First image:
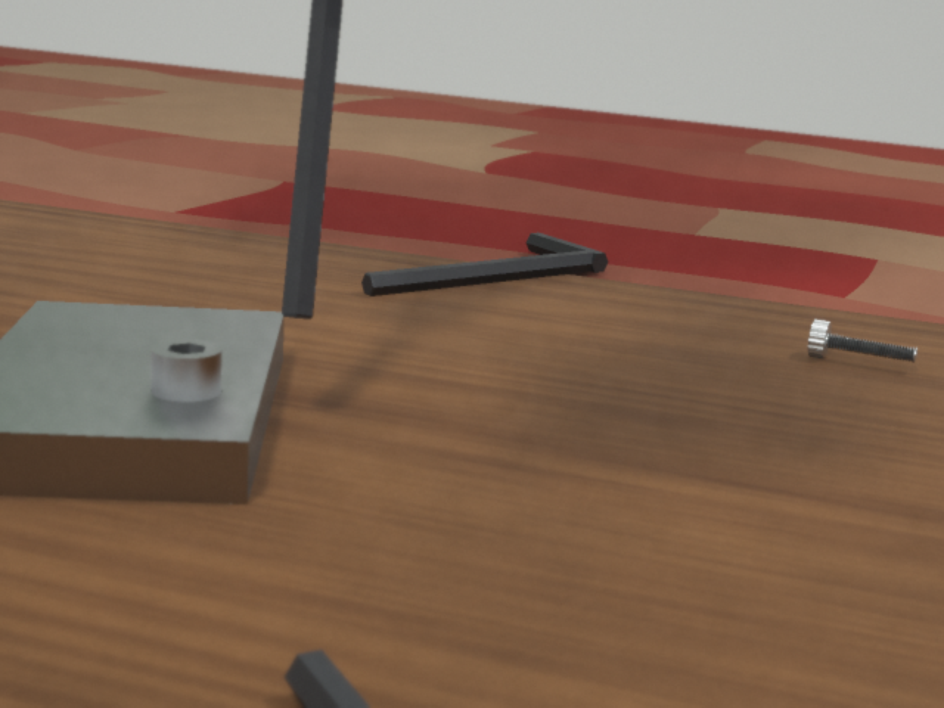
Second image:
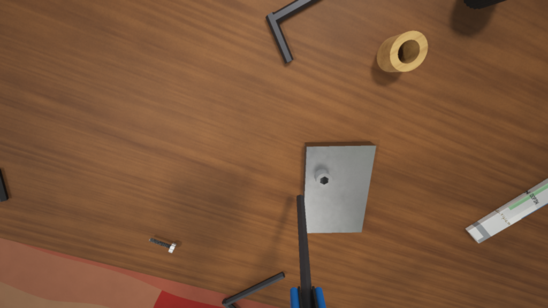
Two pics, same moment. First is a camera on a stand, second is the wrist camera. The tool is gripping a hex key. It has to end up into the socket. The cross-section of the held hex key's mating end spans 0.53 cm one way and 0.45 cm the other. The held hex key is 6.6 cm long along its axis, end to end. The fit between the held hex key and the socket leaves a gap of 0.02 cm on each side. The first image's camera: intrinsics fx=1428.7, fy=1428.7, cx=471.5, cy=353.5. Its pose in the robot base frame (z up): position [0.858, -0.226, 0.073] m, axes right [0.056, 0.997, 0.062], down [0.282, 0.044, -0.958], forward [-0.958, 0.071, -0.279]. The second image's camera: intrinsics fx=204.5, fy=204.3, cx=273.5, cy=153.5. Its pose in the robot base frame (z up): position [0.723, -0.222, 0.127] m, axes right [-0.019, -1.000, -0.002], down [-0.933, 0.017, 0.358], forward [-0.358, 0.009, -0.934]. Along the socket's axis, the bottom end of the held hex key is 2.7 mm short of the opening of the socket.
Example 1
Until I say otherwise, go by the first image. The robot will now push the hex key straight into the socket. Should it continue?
Not yet. Swing the hex key's rear end 5° left and 20° towards the camera, pivoting on its tip. Move the hex key 15.7 mm left and 8.2 mm towards the camera. Then slide it straight in.
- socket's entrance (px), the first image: (186, 348)
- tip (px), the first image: (297, 317)
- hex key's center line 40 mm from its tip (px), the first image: (322, 52)
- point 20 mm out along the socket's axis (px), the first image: (187, 209)
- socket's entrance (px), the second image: (324, 180)
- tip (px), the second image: (300, 196)
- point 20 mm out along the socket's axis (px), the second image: (332, 198)
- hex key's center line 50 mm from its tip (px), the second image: (306, 289)
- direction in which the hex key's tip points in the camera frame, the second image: [0.04, -0.65, 0.76]
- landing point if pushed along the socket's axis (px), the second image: (299, 194)
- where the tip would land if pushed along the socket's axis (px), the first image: (296, 335)

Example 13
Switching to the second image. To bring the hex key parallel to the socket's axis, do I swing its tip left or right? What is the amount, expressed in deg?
left, 9°

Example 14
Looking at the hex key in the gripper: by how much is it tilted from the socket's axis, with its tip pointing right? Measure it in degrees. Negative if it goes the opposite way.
9
